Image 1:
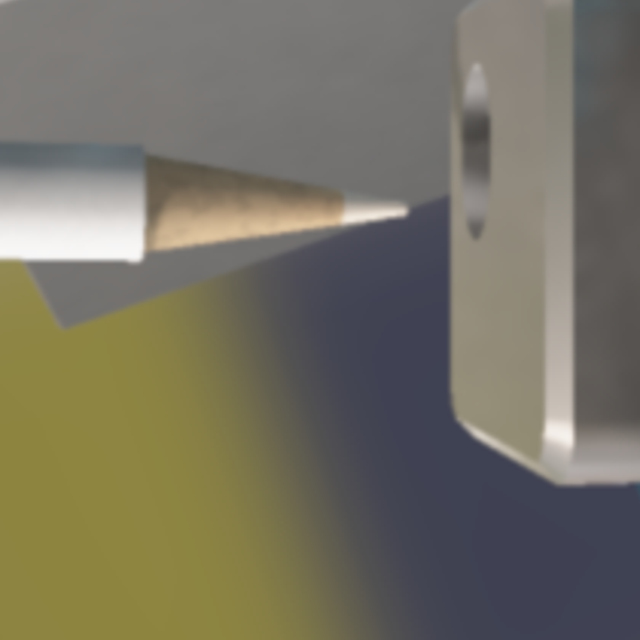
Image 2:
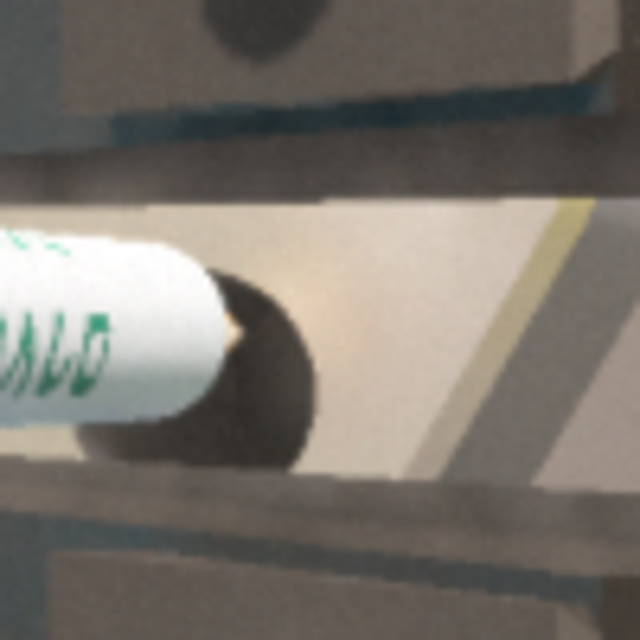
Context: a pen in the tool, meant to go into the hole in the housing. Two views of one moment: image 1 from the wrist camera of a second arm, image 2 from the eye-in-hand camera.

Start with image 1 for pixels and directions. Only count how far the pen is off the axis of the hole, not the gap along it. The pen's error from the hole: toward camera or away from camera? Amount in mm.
Away from camera, 1 mm.
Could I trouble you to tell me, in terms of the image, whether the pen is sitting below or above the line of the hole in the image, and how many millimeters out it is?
Below, 4 mm
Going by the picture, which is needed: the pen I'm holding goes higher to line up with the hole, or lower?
higher
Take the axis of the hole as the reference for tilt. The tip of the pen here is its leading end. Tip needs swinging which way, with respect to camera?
Toward the camera.
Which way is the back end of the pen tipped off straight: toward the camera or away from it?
The back end is tipped toward the camera.
